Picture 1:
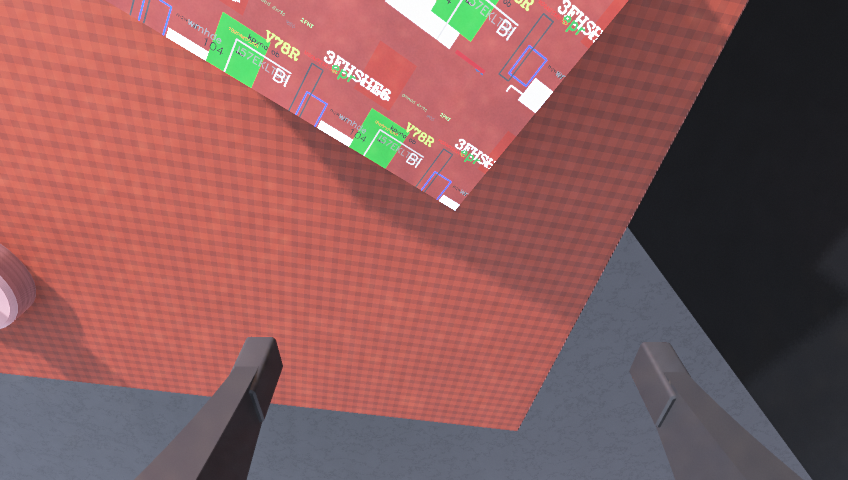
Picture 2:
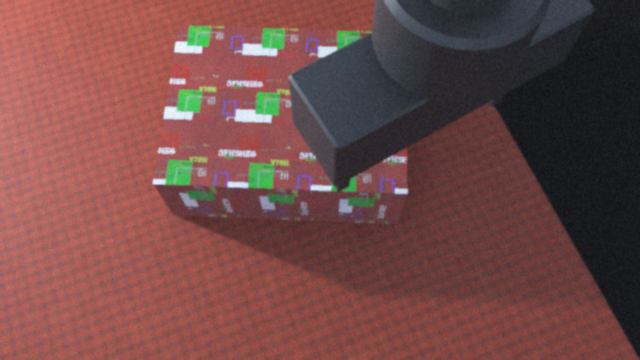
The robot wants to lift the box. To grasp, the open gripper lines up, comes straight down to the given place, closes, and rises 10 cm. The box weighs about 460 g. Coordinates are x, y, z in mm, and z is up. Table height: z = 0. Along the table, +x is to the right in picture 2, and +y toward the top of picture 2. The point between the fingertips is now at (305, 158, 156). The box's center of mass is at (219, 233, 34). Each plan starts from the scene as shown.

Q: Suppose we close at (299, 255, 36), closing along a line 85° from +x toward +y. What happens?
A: A finger hits the box on the way in.

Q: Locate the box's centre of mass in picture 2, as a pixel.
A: (288, 124)

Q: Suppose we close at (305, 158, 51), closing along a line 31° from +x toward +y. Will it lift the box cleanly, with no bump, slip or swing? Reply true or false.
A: false
